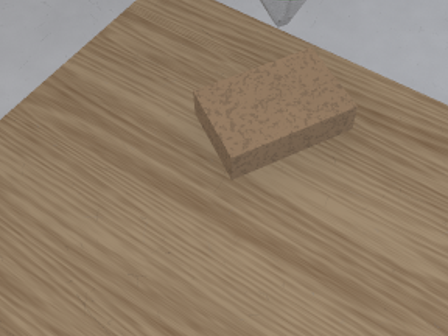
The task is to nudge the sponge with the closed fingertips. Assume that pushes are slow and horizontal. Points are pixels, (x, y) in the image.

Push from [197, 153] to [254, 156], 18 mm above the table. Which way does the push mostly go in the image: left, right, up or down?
right

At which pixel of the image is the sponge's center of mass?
[273, 110]

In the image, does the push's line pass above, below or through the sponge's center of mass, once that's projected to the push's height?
Below it

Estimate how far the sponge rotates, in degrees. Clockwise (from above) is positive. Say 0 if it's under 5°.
-19
